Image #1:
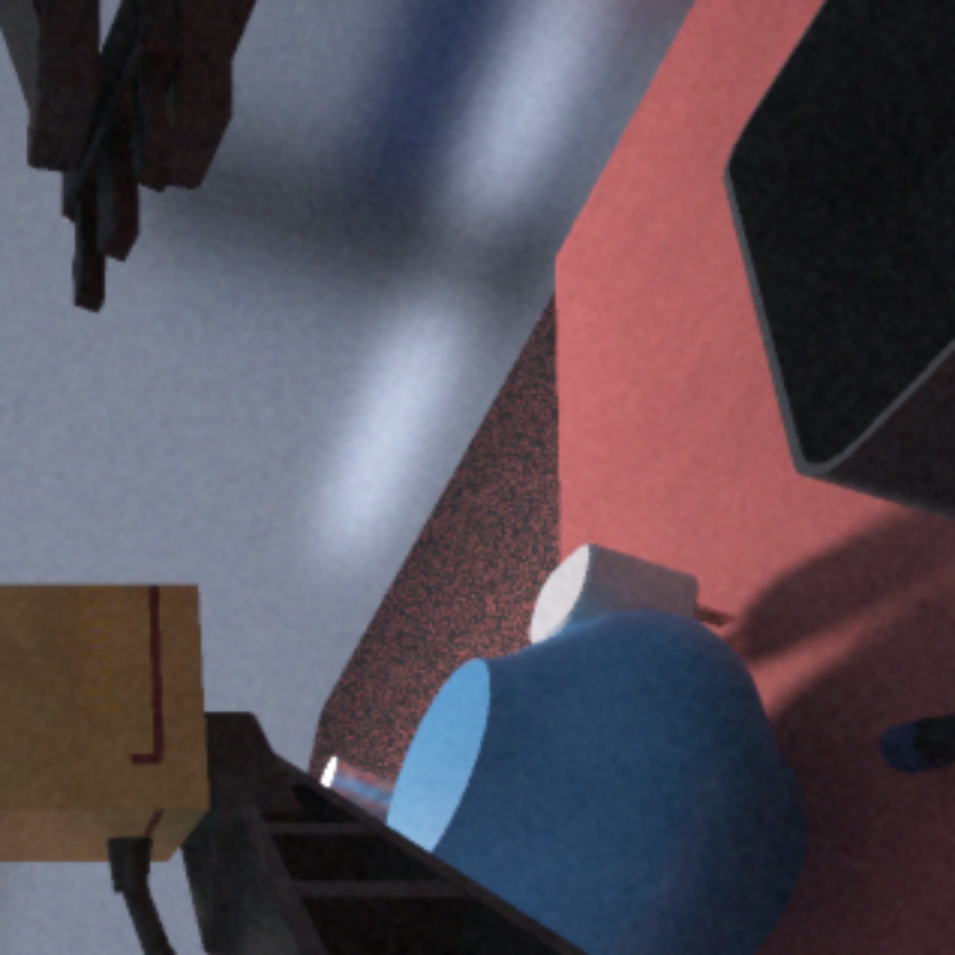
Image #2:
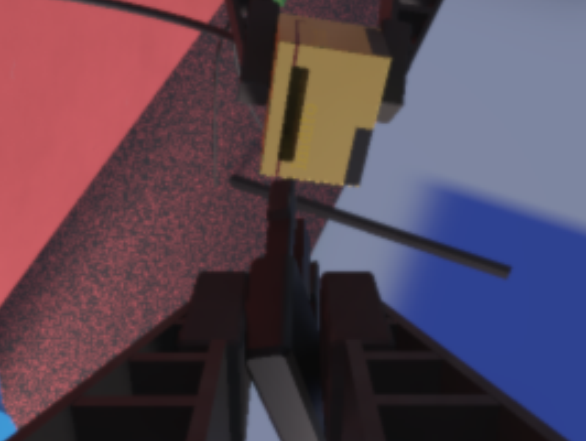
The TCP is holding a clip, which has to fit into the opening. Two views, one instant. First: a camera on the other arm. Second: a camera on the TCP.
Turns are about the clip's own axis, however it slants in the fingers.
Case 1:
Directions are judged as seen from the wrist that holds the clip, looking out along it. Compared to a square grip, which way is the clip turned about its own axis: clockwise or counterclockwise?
Counterclockwise

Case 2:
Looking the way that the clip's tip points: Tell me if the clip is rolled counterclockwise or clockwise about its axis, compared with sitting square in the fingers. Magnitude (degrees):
Counterclockwise, 14°
